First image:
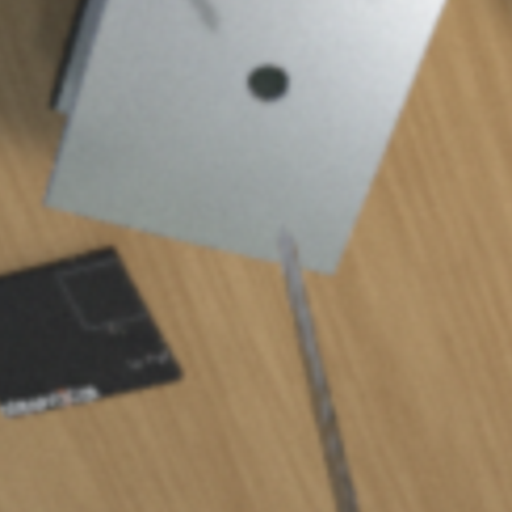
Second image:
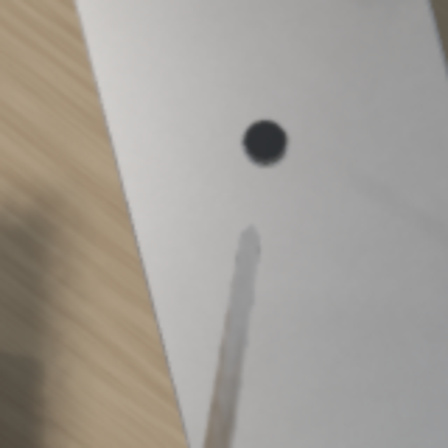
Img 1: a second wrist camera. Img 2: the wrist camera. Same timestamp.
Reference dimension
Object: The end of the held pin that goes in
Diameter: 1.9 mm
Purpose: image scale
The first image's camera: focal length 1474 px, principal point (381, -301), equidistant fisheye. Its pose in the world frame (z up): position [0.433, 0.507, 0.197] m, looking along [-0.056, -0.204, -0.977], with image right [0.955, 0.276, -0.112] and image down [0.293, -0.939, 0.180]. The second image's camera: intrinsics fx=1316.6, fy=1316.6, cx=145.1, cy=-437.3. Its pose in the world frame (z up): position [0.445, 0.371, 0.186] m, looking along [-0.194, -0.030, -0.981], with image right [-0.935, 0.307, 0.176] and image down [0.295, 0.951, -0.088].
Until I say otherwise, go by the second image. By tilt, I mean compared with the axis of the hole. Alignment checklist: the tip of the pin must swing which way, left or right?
left

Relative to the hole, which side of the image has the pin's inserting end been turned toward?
Right

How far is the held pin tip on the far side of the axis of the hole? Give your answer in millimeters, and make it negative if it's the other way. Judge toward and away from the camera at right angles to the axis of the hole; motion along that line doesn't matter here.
-2.6

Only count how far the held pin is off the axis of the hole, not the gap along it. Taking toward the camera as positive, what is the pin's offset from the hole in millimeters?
2.6 mm

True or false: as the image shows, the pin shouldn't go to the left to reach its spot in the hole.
True
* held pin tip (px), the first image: (282, 226)
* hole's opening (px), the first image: (267, 84)
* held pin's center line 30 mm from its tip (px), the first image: (330, 439)
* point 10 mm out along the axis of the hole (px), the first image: (272, 130)
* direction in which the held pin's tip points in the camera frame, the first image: [-0.19, -0.31, 0.93]
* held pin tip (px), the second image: (252, 225)
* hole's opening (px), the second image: (265, 143)
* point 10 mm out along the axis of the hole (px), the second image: (269, 185)
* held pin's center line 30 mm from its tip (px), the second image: (219, 439)
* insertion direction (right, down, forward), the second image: [0.06, 0.03, 1.00]
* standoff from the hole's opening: 23.7 mm
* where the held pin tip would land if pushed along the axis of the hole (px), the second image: (247, 119)
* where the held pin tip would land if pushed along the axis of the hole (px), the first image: (270, 108)

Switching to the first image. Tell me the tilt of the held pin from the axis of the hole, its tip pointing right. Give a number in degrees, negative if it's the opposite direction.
-4

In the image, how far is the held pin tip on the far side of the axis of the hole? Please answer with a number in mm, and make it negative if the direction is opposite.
+3.2

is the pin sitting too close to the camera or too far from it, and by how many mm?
too far from the camera, 3.2 mm
